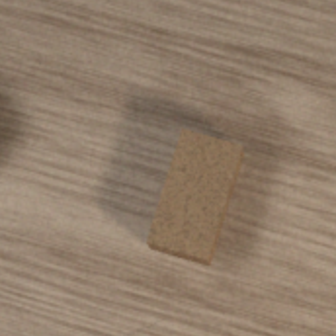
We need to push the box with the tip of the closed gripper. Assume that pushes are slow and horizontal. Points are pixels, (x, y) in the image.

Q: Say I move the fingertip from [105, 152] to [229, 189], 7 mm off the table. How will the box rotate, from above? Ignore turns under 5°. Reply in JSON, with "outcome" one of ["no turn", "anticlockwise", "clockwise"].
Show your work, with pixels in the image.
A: In the image, it goes mostly right.
The center of mass is at [196, 198].
The push's line passes above the center of mass.
Pushing right, above the center of mass, turns it clockwise.
Answer: {"outcome": "clockwise"}
